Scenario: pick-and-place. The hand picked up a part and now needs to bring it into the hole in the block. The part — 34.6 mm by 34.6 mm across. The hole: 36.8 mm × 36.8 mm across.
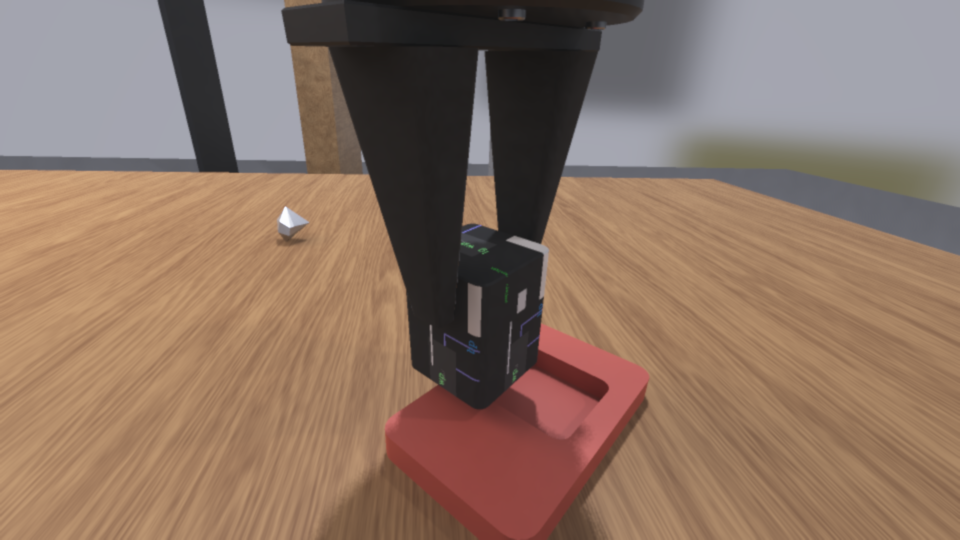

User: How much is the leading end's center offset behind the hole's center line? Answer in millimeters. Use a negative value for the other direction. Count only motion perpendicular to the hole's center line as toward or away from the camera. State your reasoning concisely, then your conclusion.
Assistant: Leading end at [475, 362], hole at [543, 386]
Gap along the axis ≈ 6.2 mm
Pushed straight in, it lands at [474, 376]
Its miss has a component of 2.9 px away from the viewer
Scale that way ≈ 1.79 px/mm
Offset = 2.9 / 1.79 = 1.6 mm
Final answer: 1.6
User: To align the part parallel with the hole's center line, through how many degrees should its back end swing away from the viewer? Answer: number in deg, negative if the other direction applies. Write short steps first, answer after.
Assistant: If it were straight, the part would be seen about 53° from end-on
It's seen about 50° from end-on
Its back end leans 53 - 50 = 3° toward the viewer, so its leading end points away from the viewer
Final answer: 3
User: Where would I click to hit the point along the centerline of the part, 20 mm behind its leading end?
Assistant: [475, 317]
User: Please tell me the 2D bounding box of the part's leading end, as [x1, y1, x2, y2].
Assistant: [409, 325, 538, 412]
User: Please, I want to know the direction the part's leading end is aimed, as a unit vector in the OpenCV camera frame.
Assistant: [-0.02, 0.89, 0.46]
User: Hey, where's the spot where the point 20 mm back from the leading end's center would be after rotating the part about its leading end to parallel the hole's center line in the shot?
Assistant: [477, 315]
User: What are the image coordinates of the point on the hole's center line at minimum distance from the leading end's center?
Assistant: [545, 372]
